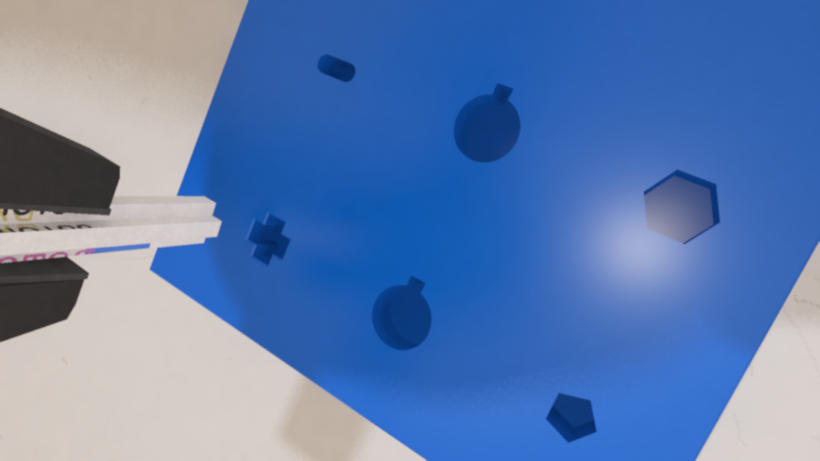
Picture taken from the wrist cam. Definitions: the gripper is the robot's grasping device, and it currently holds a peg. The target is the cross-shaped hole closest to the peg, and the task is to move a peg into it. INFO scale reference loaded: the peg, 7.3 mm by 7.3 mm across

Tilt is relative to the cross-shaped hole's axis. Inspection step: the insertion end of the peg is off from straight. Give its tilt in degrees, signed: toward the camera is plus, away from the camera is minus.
2°
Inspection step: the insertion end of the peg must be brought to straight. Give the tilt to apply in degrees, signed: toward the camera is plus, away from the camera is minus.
-2°
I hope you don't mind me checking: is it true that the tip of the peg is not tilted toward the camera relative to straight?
No
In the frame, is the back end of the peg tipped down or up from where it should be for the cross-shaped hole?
down
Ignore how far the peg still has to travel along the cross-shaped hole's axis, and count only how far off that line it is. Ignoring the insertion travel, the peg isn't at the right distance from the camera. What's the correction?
Bring it closer to the camera.
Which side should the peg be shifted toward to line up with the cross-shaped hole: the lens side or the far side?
the lens side
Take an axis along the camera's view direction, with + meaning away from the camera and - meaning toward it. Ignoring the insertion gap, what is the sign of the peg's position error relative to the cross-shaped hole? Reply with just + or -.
+
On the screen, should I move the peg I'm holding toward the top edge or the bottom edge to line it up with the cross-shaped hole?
bottom
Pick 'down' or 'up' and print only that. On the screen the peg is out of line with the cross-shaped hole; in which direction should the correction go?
down
